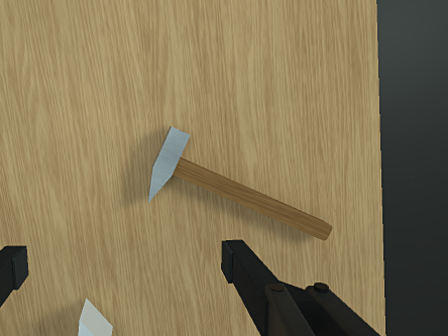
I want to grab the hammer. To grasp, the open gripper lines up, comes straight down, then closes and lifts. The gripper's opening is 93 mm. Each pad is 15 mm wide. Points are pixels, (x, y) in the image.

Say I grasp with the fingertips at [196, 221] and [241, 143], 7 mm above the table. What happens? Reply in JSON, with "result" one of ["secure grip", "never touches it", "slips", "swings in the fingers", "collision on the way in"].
{"result": "secure grip"}
